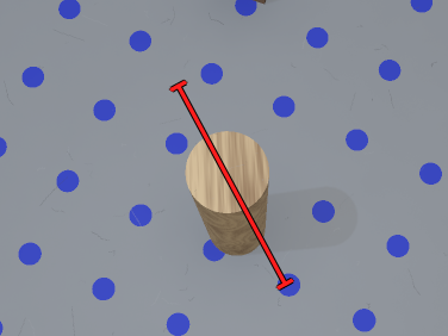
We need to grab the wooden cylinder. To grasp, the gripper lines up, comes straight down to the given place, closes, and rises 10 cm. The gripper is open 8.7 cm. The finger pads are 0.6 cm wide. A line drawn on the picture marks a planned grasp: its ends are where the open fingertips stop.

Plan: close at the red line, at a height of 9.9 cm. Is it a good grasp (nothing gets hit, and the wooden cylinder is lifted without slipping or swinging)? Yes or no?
Yes
